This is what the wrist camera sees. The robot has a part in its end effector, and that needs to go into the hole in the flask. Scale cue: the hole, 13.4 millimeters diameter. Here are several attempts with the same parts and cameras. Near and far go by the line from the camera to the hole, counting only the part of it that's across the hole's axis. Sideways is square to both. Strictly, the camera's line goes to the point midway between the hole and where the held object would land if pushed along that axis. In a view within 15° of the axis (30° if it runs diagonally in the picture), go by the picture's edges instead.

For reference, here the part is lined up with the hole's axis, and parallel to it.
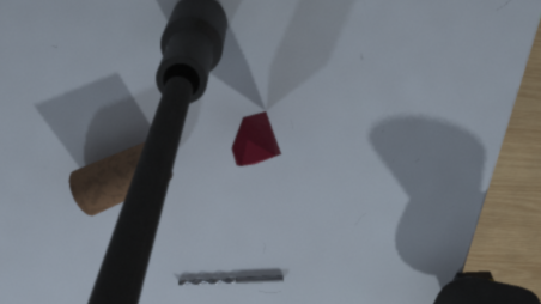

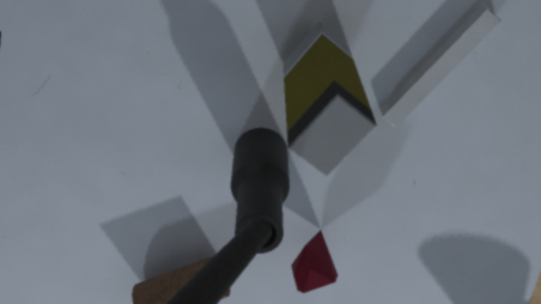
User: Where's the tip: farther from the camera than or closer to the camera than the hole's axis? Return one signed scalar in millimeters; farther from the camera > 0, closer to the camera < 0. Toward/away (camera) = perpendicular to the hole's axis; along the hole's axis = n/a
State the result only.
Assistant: -4.3
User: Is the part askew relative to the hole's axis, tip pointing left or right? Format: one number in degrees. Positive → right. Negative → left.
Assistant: 11
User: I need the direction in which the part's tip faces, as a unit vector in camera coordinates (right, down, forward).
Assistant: [0.19, -0.14, 0.97]

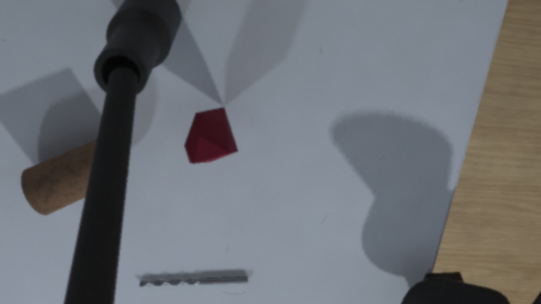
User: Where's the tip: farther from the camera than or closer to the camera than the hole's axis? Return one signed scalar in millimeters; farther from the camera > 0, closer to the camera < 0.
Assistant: 1.1
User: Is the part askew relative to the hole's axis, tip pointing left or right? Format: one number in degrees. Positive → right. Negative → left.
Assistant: -7
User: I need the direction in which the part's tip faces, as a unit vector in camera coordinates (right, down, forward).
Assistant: [-0.13, -0.52, 0.85]

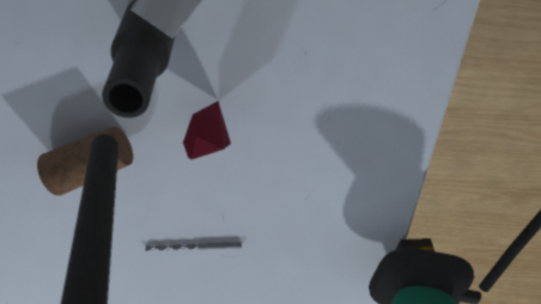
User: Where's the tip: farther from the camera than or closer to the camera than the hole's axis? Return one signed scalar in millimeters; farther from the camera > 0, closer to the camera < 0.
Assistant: 3.2
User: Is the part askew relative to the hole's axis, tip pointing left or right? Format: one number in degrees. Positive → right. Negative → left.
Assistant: -4
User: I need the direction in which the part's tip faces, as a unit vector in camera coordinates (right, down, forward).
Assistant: [-0.19, -0.36, 0.92]

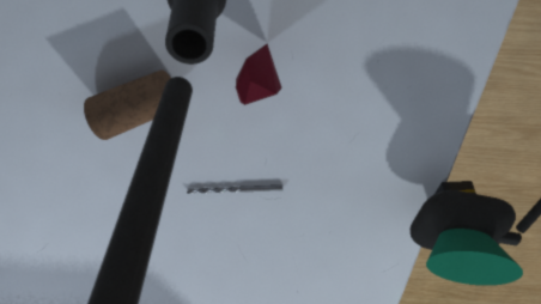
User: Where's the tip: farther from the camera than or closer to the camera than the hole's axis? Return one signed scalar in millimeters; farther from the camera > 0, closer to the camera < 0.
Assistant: -1.3
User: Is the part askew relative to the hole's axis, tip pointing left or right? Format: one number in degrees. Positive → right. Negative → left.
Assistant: 3
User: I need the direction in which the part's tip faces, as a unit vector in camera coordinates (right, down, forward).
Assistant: [0.00, -0.50, 0.87]

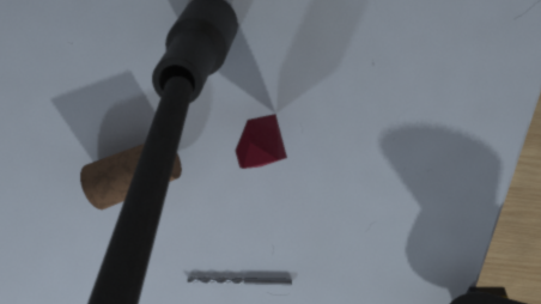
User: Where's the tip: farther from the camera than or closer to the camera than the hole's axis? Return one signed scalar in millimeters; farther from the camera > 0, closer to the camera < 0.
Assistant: -2.2
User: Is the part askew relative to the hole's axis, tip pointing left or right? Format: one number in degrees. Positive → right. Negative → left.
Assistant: -4
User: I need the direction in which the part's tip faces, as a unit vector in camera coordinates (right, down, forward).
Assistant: [0.00, -0.50, 0.87]

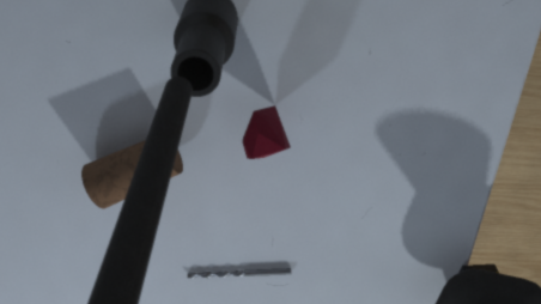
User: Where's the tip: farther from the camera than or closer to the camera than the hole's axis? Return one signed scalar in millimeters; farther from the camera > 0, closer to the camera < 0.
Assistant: 1.7
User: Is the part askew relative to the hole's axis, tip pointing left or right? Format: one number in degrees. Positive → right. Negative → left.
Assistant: 0
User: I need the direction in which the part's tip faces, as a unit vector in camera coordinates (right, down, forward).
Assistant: [0.00, -0.50, 0.87]

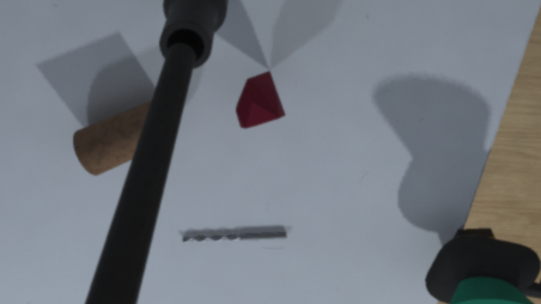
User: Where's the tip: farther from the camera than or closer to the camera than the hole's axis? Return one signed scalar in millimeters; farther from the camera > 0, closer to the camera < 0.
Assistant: -1.6
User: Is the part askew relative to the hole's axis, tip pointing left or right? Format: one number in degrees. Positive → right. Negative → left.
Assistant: 1
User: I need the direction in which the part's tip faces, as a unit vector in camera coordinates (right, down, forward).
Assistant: [0.01, -0.57, 0.82]
